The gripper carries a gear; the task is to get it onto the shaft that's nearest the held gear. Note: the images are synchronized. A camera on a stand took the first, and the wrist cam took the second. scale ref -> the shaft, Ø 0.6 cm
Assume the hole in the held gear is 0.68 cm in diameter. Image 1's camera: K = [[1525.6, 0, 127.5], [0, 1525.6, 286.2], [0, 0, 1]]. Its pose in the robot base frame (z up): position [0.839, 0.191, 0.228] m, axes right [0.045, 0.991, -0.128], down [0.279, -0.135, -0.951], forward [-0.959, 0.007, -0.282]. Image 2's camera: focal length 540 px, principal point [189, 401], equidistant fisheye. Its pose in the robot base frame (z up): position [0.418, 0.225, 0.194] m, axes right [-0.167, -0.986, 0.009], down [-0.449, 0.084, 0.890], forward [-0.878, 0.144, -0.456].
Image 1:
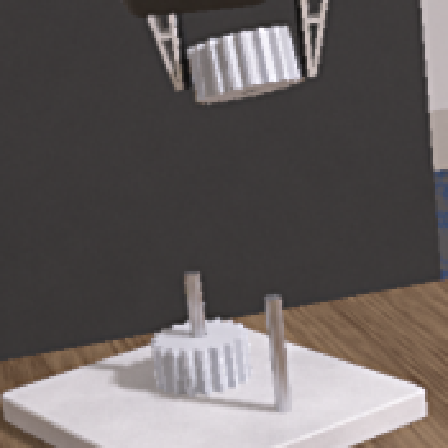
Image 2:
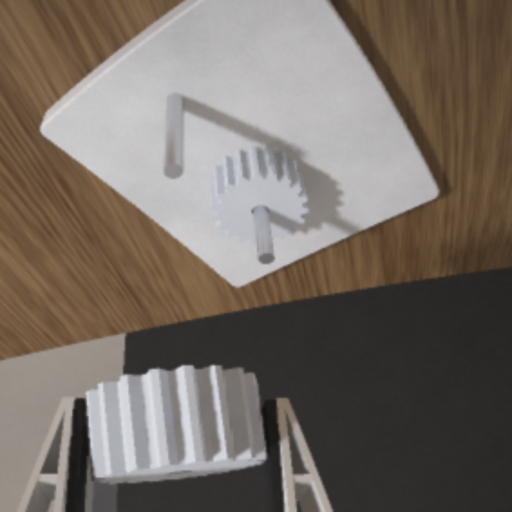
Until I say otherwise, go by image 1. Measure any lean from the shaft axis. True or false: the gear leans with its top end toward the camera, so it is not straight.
False

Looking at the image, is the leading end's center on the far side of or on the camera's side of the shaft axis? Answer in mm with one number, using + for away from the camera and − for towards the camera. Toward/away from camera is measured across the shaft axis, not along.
0.7

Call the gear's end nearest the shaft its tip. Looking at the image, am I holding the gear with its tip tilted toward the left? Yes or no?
No

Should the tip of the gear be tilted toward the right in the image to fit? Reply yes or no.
no
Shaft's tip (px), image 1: [272, 297]
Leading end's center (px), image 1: [250, 91]
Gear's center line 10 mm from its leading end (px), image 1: [244, 62]
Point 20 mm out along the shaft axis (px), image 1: [266, 244]
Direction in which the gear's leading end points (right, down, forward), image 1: [0.20, 0.98, 0.01]
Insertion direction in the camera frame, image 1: [0.13, 0.95, 0.28]
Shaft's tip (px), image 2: [173, 171]
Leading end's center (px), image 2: [170, 390]
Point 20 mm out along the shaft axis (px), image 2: [172, 215]
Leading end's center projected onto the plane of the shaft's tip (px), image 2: [173, 173]
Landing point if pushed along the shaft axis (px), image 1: [272, 297]

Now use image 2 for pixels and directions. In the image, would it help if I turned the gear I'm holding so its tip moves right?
Yes

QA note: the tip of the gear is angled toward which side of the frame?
Left
